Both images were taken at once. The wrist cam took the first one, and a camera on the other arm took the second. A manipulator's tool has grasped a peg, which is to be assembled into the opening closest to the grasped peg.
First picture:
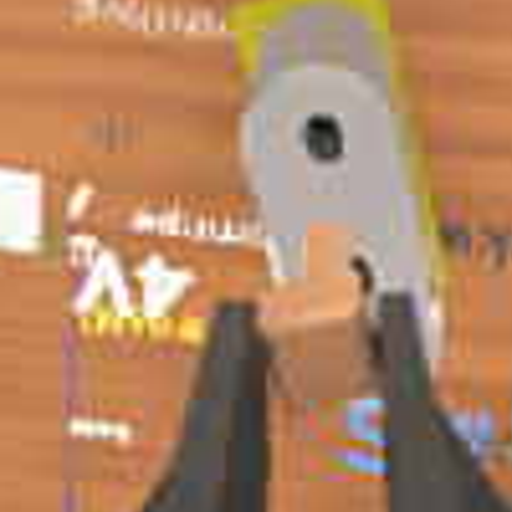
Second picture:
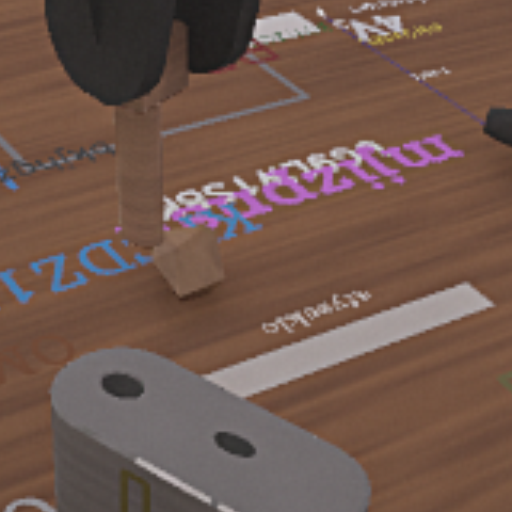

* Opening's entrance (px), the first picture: (323, 140)
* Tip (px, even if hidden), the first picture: (327, 246)
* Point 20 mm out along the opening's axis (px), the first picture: (321, 192)
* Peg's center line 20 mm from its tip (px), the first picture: (323, 312)
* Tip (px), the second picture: (142, 238)
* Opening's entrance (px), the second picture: (122, 384)
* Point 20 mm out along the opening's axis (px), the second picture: (122, 277)
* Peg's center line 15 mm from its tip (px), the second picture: (138, 143)
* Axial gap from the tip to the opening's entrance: 28.3 mm
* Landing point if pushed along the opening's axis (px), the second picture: (140, 394)
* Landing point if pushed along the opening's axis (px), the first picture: (329, 165)
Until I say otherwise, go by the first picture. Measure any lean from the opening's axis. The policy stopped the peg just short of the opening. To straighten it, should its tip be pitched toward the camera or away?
Its tip should be pitched toward the camera.
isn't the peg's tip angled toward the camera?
no
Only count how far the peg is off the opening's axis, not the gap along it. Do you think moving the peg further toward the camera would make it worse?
No
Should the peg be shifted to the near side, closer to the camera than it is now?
Yes
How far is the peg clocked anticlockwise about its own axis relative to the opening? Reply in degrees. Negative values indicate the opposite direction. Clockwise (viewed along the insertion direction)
1
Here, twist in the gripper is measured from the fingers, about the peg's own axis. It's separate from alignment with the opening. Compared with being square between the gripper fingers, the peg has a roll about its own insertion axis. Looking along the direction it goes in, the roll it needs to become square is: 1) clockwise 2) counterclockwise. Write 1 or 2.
1
